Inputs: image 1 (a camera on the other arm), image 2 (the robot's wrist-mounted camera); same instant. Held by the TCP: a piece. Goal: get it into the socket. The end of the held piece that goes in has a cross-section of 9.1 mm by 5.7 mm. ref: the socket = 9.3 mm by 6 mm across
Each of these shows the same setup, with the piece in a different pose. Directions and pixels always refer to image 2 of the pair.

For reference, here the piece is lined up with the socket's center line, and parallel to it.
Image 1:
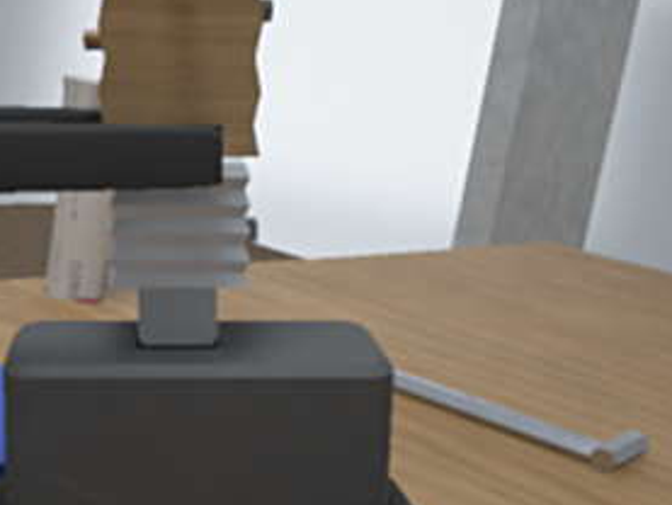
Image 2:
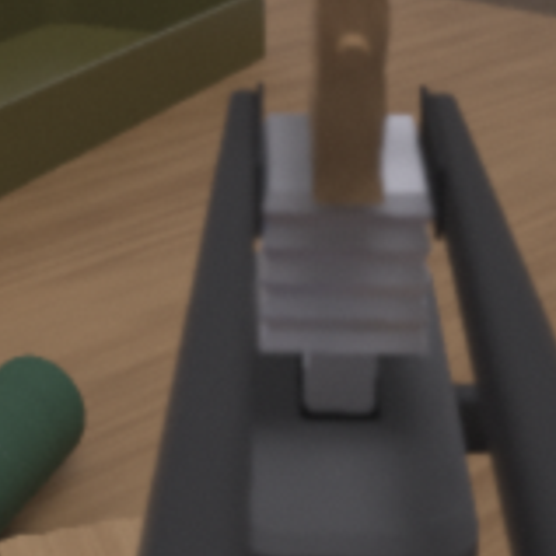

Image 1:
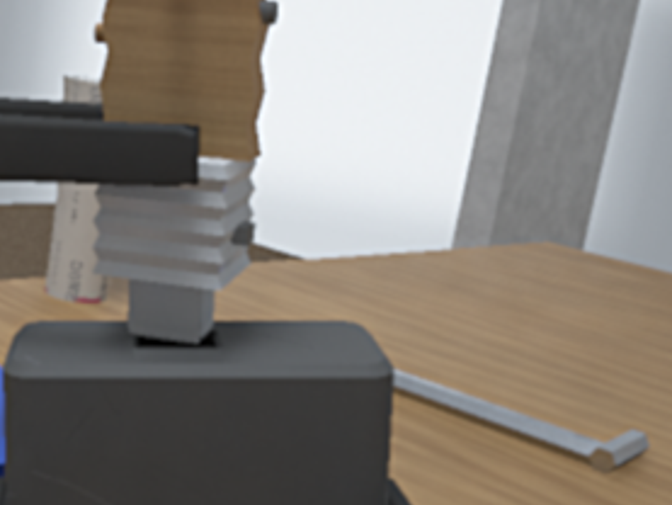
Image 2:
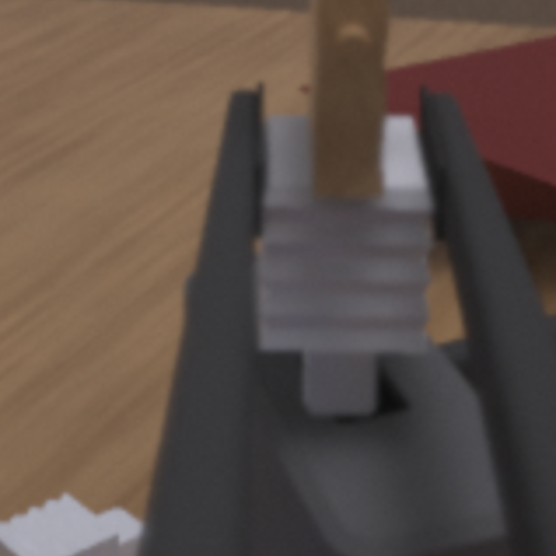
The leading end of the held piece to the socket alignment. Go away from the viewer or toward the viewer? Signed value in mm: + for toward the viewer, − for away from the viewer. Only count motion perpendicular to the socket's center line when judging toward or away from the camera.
-1.3
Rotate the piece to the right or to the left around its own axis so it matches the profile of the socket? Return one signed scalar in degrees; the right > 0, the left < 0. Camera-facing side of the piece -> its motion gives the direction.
+20

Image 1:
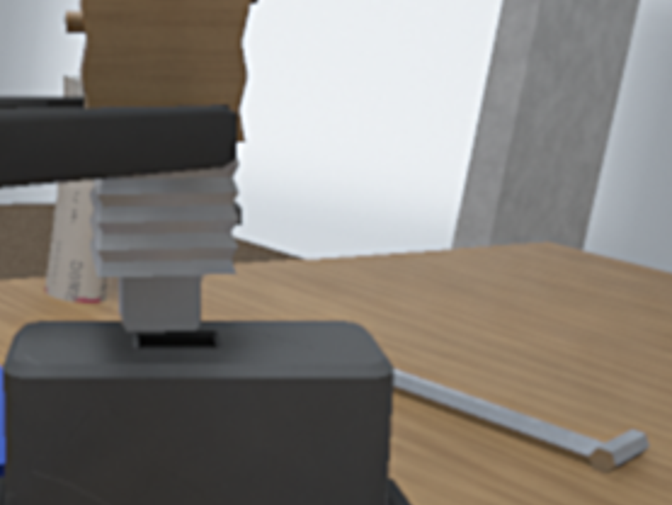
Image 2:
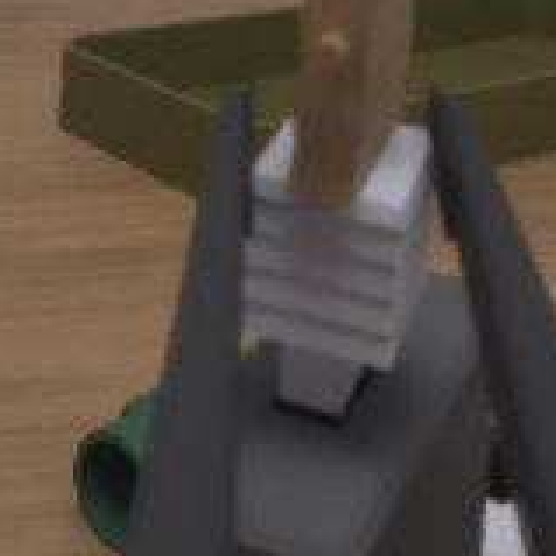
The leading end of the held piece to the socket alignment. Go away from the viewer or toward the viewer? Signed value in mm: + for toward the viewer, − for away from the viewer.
-2.3
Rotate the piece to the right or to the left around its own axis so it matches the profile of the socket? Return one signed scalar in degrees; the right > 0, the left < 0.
-6
